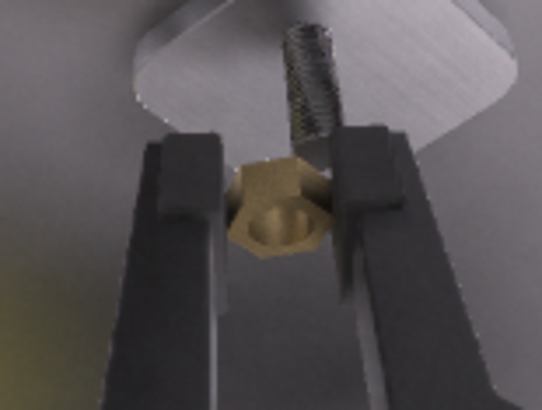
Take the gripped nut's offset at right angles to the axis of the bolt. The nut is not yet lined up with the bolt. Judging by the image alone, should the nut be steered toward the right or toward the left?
Toward the right
